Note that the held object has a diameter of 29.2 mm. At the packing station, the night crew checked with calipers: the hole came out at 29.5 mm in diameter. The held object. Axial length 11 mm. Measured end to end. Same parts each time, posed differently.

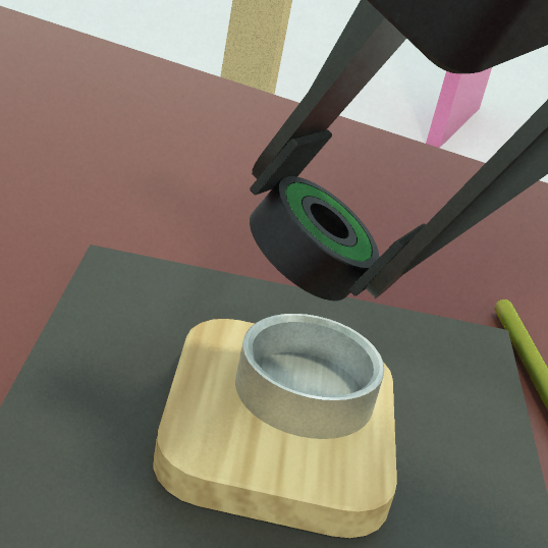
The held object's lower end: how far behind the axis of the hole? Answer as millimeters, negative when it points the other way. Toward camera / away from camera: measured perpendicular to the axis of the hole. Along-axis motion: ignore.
4
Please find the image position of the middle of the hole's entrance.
[313, 353]

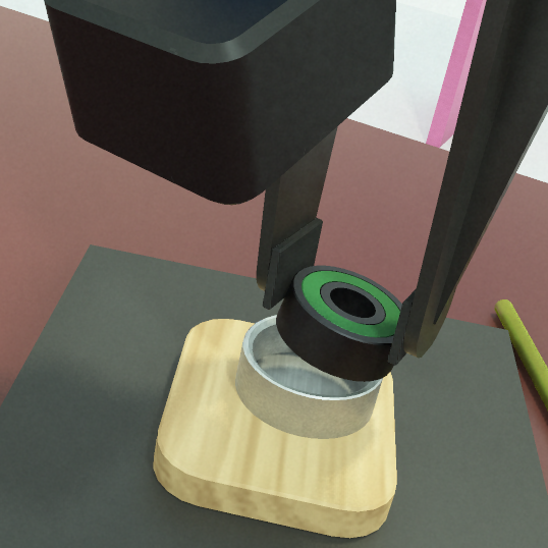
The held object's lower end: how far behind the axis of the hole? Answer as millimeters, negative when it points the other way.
-3
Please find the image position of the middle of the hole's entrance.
[313, 353]

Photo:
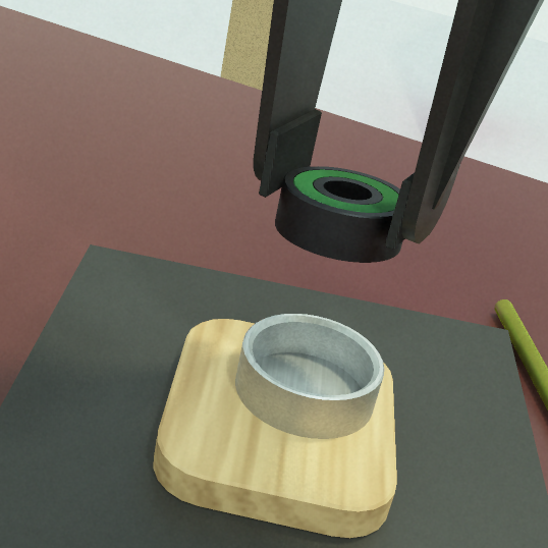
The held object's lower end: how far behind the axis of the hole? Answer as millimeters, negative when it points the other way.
6
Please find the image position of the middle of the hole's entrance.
[313, 353]

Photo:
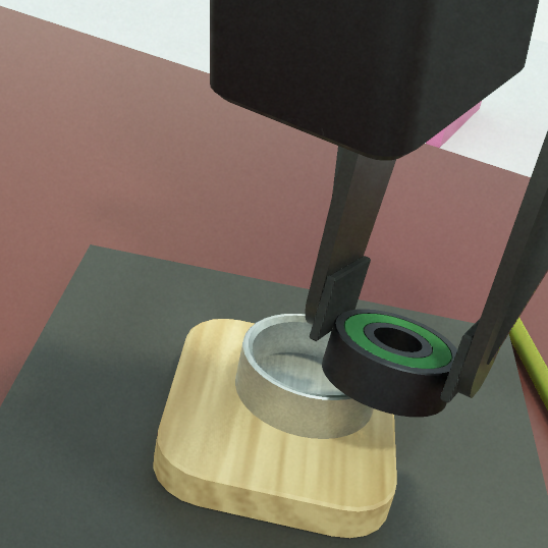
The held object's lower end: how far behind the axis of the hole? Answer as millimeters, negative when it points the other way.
-7
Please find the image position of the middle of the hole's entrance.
[313, 353]

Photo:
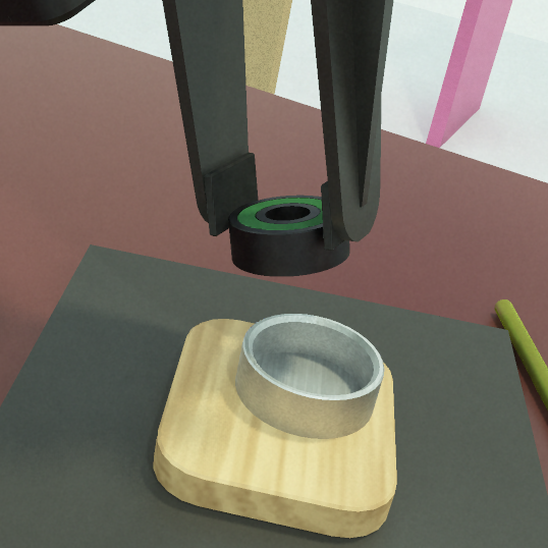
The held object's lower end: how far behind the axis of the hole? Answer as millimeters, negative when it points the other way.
17
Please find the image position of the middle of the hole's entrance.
[313, 353]

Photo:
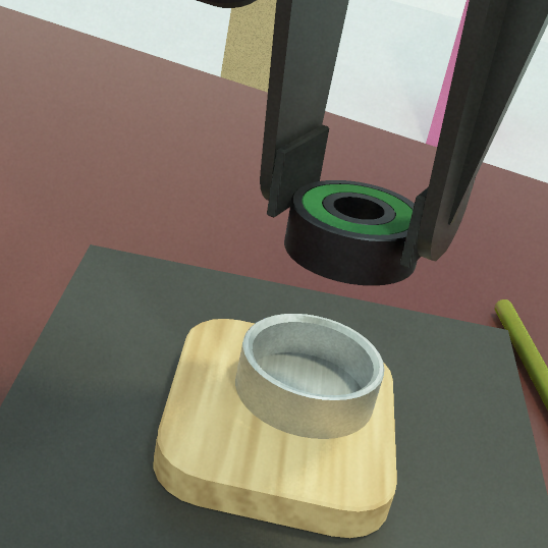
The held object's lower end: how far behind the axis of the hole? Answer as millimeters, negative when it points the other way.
-2
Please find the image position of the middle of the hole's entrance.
[313, 353]

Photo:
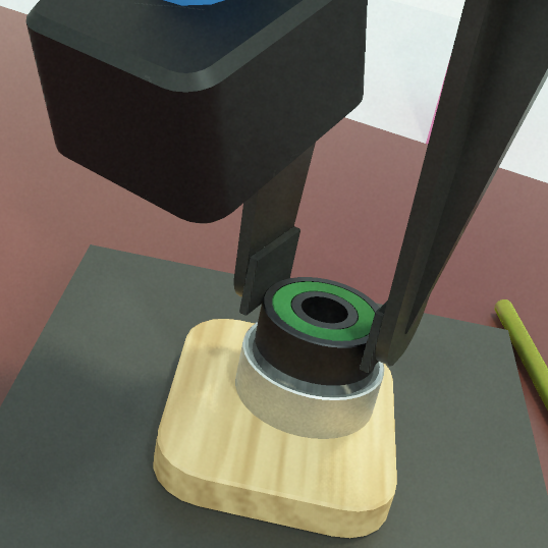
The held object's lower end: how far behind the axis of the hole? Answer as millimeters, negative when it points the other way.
0
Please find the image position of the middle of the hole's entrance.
[313, 353]

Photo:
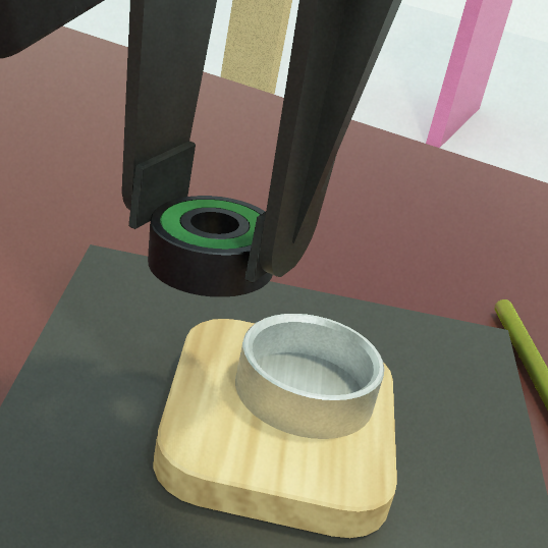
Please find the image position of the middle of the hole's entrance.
[313, 353]
